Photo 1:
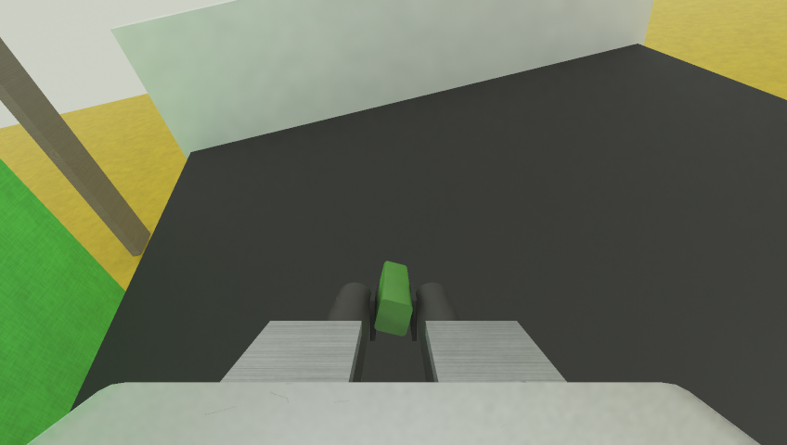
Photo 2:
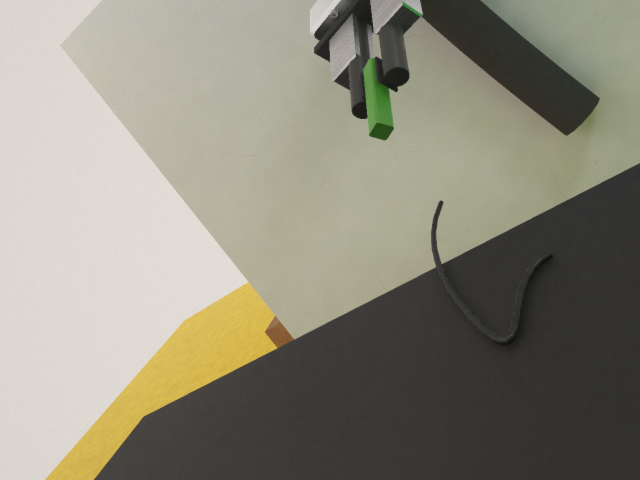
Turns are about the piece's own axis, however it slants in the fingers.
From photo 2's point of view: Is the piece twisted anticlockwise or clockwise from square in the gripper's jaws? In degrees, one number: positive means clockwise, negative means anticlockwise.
-14.2
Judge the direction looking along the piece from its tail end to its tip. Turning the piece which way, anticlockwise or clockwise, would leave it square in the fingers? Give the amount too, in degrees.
anticlockwise, 14.2 degrees
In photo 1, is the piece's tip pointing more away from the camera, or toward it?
away
